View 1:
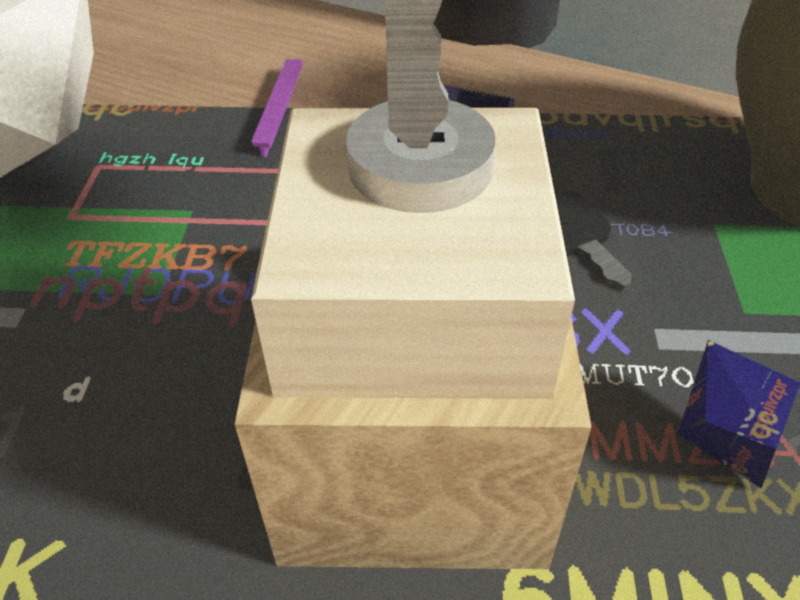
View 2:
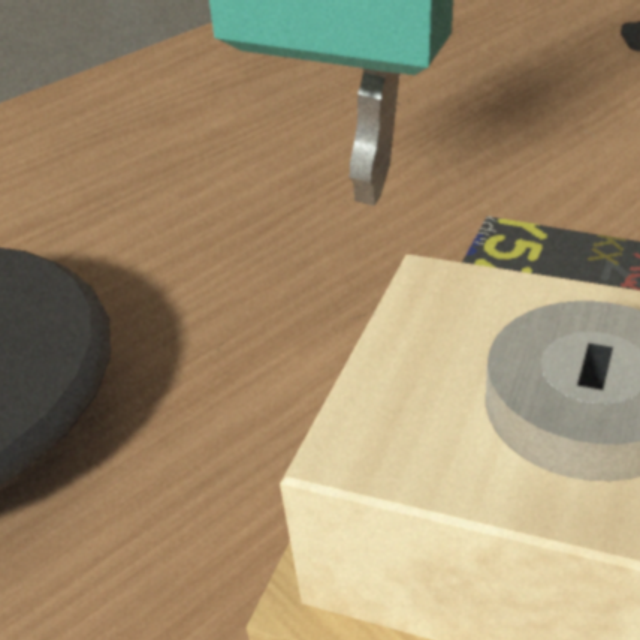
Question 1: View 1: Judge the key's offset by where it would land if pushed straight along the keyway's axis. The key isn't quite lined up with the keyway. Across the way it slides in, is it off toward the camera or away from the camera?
toward
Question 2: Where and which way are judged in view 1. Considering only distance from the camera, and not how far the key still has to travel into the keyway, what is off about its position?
It is too close to the camera
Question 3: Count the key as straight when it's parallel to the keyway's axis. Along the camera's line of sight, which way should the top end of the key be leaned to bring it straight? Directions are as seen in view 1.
Toward the camera
